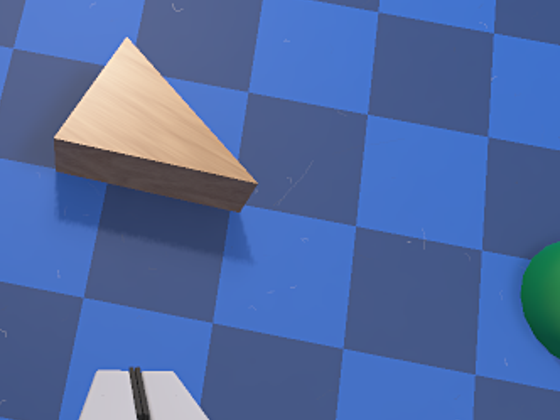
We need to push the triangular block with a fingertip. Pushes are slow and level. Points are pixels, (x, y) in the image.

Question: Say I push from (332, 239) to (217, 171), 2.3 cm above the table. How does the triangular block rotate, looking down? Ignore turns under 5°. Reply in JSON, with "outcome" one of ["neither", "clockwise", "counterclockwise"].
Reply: {"outcome": "neither"}
